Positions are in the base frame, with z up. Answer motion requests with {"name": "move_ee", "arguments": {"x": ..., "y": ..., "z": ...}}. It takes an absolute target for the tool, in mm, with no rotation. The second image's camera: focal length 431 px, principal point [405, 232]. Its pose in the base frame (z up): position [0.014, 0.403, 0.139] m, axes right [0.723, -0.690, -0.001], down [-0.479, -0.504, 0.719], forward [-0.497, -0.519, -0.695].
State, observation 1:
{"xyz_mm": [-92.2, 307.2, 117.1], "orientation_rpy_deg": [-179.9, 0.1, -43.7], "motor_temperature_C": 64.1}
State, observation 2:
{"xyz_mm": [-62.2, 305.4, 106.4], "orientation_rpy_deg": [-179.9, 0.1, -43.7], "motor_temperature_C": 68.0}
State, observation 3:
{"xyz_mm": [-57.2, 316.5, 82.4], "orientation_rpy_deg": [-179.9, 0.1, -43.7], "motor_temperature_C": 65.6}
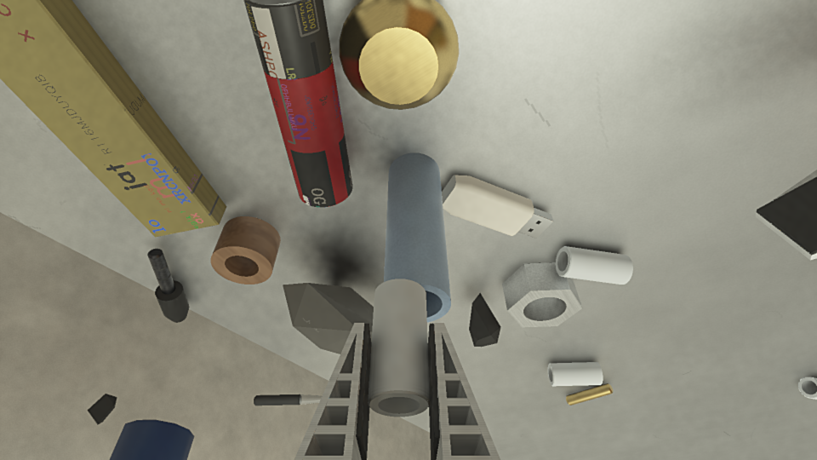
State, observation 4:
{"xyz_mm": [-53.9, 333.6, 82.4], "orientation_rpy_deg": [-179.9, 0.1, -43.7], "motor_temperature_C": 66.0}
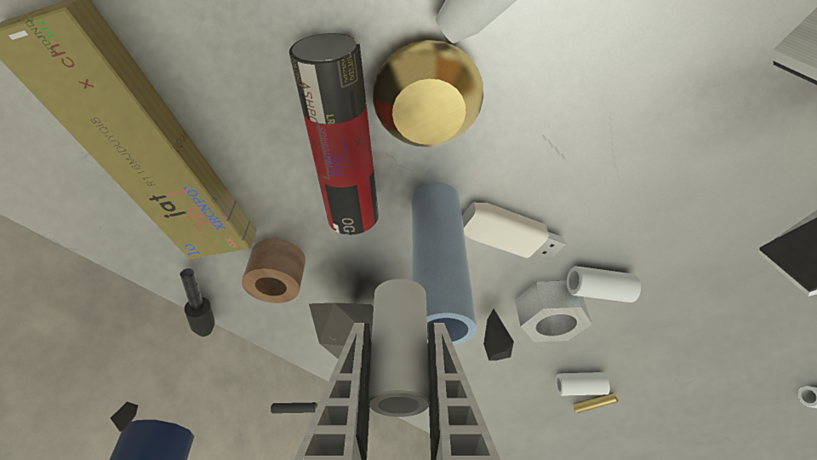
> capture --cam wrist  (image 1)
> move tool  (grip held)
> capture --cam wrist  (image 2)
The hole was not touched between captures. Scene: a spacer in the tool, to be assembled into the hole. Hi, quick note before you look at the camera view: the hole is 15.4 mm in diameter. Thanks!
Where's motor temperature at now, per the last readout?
66.0 C
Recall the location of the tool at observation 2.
[-62.2, 305.4, 106.4]
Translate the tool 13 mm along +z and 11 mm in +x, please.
{"name": "move_ee", "arguments": {"x": -42.9, "y": 333.6, "z": 95.4}}
